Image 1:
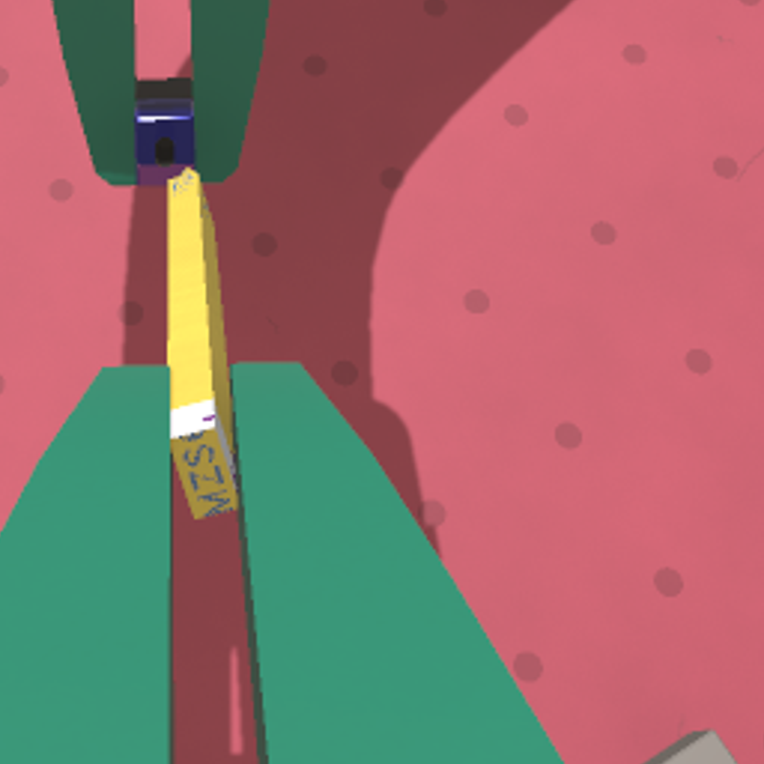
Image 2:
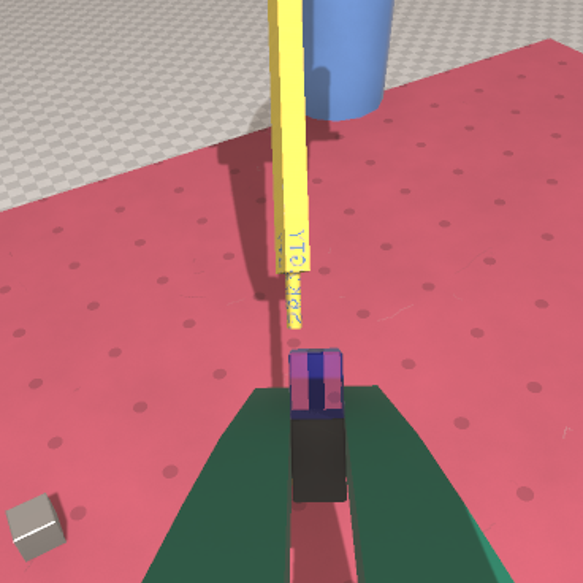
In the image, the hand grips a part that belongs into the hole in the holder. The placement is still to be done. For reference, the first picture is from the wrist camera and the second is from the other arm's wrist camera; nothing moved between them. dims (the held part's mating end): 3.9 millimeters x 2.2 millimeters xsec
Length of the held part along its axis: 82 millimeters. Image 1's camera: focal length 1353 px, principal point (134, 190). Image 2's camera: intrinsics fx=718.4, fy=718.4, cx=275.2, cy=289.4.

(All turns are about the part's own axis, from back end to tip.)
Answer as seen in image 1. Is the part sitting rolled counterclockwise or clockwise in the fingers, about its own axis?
counterclockwise

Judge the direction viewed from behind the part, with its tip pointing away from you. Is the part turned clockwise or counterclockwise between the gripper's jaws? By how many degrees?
15° counterclockwise

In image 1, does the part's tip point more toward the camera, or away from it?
away
